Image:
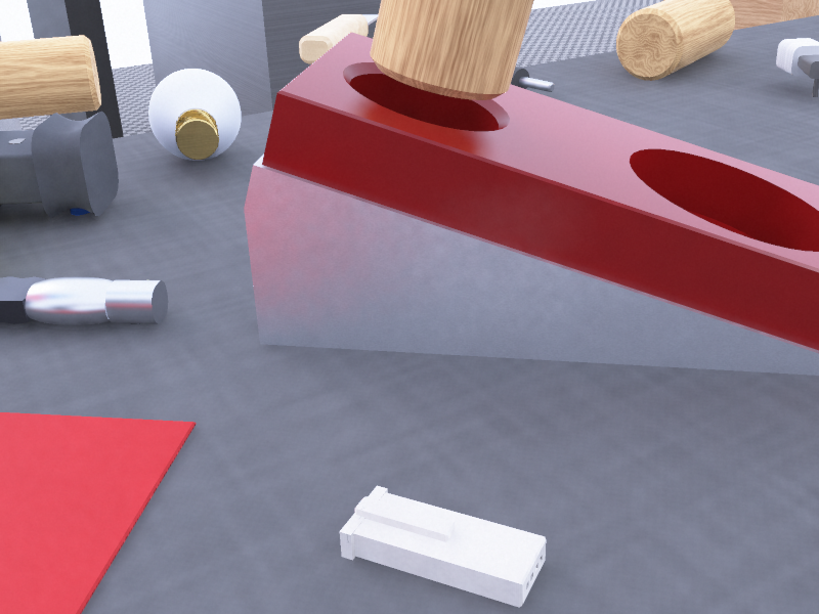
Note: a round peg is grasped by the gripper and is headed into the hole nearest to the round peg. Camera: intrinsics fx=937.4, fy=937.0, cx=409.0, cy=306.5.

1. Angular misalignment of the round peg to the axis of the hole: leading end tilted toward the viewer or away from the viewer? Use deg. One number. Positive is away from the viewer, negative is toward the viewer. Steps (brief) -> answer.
If it were straight, the round peg would be seen about 75° from end-on
It's seen about 78° from end-on
Its tail end leans 78 - 75 = 3° away from the viewer, so its leading end points toward the viewer
Answer: -3

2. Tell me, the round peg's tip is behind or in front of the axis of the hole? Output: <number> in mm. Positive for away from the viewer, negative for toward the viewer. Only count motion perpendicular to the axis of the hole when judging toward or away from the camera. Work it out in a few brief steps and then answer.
Leading end at (437, 79), hole at (427, 95)
Gap along the axis ≈ 4.9 mm
Pushed straight in, it lands at (431, 100)
Its miss has a component of 3.6 px toward the viewer
Scale that way ≈ 1.27 px/mm
Offset = 3.6 / 1.27 = 2.8 mm
Answer: -2.8

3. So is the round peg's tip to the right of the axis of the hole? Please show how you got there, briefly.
Leading end at (437, 79), hole at (427, 95)
Gap along the axis ≈ 4.9 mm
Pushed straight in, it lands at (431, 100)
Its miss has a component of 5.4 px to the right
Scale that way ≈ 4.49 px/mm
Offset = 5.4 / 4.49 = 1.2 mm
Answer: yes

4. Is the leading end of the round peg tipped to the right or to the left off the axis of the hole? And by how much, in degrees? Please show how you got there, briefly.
Leading end at (437, 79)
10 mm back along its center line: (448, 33)
If it were straight, that would be at (450, 34)
The difference has a component of 2.1 px to the left
At about 4.67 px/mm, that's 2.1 / 4.67 = 0.4 mm
Its tail end leans asin(0.4 / 10) = 2° that way, so its leading end points to the right
Answer: right, 2°

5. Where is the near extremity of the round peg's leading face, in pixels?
(433, 92)

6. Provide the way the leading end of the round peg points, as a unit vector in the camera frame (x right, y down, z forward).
[-0.23, 0.87, 0.43]

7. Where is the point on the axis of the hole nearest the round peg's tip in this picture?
(433, 74)
